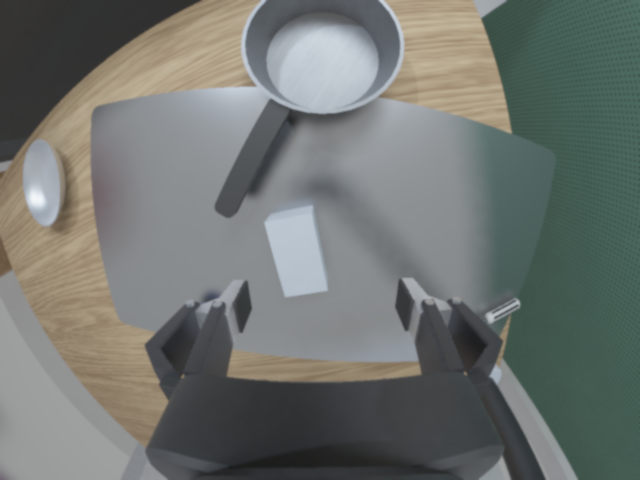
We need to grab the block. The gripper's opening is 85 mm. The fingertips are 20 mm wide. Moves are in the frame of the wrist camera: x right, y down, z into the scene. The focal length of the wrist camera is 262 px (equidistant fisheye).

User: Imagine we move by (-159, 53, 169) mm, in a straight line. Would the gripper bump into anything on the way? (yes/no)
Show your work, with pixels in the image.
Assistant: Path of the gripper's tip: (323, 295) to (201, 303)
Height above the table: 166 mm to 25 mm
Nothing is in the way.
Answer: no

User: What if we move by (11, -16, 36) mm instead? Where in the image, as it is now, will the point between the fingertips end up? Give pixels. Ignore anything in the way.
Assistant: (339, 261)

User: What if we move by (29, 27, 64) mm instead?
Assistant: (357, 310)

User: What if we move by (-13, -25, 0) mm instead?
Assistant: (299, 251)

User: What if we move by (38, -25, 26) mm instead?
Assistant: (380, 249)
